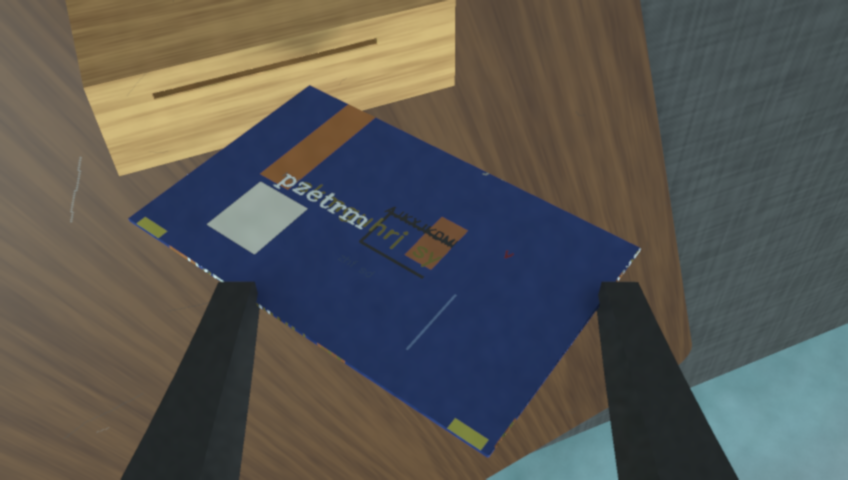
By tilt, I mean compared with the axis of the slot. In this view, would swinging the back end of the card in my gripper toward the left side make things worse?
No
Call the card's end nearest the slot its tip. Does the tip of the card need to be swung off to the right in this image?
Yes.
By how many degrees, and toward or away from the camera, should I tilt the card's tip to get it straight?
8 degrees, away from the camera.
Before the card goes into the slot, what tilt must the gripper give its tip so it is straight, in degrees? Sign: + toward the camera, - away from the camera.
-8°
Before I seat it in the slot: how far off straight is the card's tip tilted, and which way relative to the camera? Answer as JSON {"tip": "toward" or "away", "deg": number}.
{"tip": "toward", "deg": 8}
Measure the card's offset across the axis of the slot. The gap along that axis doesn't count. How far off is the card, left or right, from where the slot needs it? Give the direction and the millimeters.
16.1 mm left
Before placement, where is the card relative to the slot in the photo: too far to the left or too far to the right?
It's too far to the left.
